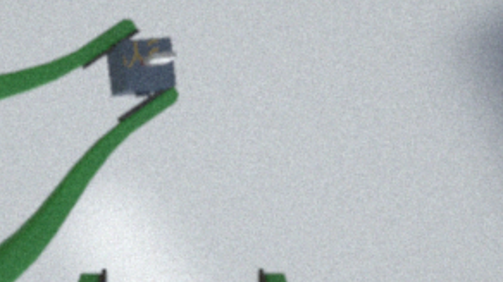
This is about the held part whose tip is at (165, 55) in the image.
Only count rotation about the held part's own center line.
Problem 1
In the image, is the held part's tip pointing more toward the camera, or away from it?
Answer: Toward

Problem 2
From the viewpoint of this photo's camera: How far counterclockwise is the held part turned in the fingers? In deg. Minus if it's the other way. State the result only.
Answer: -28
